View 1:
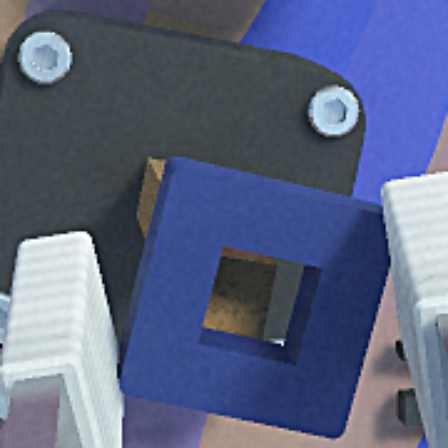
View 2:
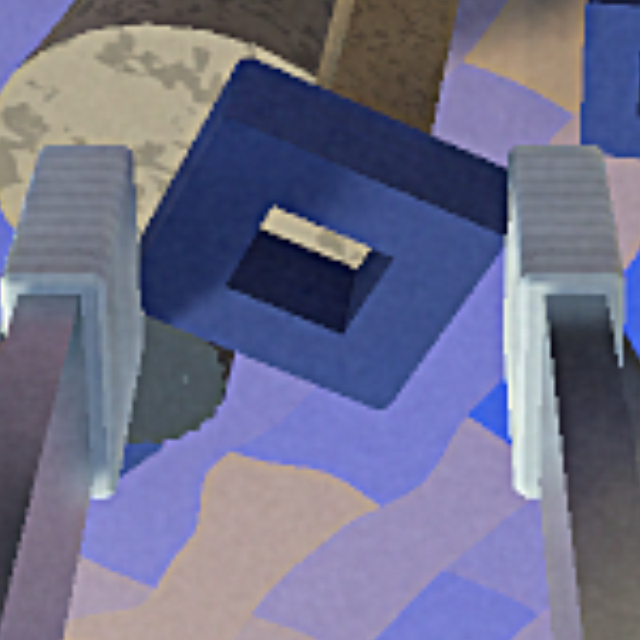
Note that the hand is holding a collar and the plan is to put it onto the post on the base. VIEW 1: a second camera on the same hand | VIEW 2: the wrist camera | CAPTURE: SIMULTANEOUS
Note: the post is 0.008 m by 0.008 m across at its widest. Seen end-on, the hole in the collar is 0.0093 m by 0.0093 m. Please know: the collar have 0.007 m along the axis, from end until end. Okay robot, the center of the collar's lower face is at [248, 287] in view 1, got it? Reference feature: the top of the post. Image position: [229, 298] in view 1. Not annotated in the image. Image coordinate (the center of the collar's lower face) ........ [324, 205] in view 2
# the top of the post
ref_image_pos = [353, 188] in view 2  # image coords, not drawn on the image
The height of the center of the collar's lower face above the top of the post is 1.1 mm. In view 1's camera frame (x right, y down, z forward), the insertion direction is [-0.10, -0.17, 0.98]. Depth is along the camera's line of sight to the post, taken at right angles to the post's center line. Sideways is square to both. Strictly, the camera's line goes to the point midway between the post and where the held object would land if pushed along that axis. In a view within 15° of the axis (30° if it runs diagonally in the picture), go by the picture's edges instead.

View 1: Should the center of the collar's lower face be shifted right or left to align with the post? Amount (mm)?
2.2 mm left

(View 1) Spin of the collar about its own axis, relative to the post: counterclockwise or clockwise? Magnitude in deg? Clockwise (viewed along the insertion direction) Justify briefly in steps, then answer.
Across its leading end, its midline runs from [220, 394] to [277, 179]
Matched to the post, that would run from [226, 395] to [271, 178]
So it's rolled about 3° clockwise
=> 3° clockwise

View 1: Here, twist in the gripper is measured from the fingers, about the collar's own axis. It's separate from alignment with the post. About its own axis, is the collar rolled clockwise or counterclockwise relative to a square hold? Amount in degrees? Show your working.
Across its leading end, its midline runs from [220, 394] to [277, 179]
Square in the fingers, that would run from [267, 394] to [230, 178]
So it's rolled about 24° clockwise
=> 24° clockwise

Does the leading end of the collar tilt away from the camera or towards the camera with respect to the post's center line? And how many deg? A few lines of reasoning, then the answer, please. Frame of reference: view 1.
Leading end at [248, 287]
10 mm back along its center line: [265, 315]
If it were straight, that would be at [265, 315]
The difference has a component of 0.0 px towards the camera
At about 10.92 px/mm, that's 0.0 / 10.92 = 0.0 mm
Its rear end leans asin(0.0 / 10) = 0° that way
=> 0°
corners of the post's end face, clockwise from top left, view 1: [196, 251], [277, 265], [261, 345], [180, 332]
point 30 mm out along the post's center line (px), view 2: [279, 508]
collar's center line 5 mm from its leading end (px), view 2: [312, 254]
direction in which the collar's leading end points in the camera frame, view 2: [0.15, -0.69, 0.71]
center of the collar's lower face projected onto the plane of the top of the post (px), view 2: [327, 195]
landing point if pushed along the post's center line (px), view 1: [247, 285]

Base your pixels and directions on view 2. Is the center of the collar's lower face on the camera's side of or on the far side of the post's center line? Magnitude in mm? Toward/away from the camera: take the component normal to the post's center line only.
1.3 mm to the far side

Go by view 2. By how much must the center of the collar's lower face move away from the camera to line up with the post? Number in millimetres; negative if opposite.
-1.3
